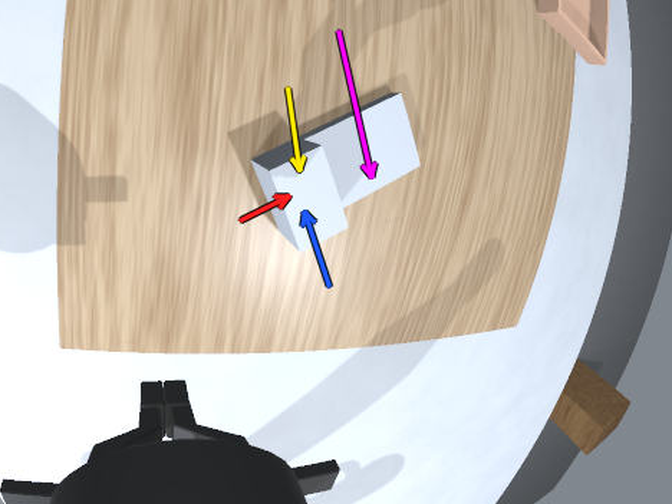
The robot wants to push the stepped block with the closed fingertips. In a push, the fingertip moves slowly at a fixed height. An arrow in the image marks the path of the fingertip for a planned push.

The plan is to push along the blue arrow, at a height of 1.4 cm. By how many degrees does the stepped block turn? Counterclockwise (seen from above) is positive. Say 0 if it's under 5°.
-19
